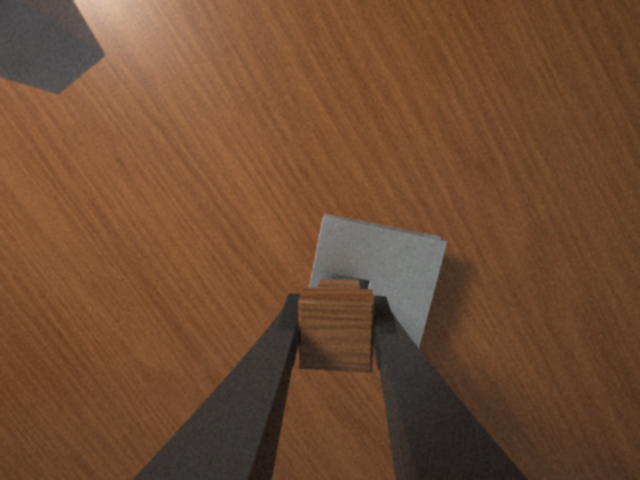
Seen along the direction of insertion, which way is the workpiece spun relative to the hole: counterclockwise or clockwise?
It's spun counterclockwise.

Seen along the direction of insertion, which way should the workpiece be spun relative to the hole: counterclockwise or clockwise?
It should be spun clockwise.

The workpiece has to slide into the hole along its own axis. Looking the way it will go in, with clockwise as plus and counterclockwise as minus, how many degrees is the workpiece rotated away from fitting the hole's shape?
-11°

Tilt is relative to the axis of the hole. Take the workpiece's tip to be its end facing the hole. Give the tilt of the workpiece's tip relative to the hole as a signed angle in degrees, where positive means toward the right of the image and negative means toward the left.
+2°

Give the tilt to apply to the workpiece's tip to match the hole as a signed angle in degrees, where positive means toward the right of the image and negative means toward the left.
-2°

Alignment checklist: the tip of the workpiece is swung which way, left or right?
right

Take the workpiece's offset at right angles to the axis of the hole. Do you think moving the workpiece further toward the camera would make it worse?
Yes

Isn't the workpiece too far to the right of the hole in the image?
No

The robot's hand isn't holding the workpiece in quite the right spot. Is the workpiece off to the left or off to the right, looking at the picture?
It's off to the left.

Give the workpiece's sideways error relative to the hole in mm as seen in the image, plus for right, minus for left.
-5 mm
